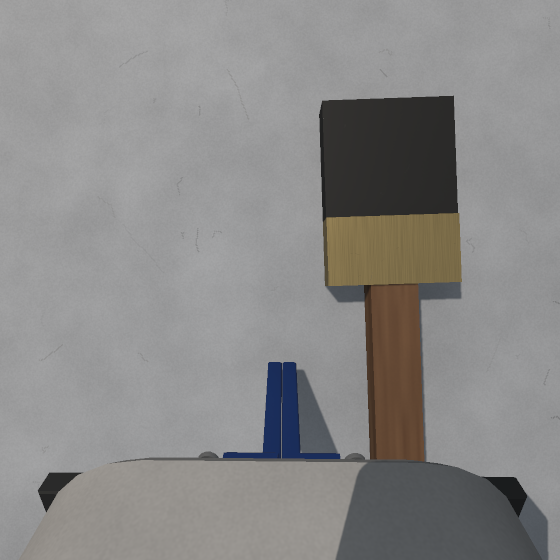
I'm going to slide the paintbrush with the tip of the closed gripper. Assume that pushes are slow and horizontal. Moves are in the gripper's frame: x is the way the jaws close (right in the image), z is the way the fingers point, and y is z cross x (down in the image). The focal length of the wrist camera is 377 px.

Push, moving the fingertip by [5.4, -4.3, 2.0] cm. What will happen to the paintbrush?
It slides along with almost no turn.

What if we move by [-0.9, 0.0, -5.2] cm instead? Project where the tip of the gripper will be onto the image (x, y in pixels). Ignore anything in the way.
[247, 494]
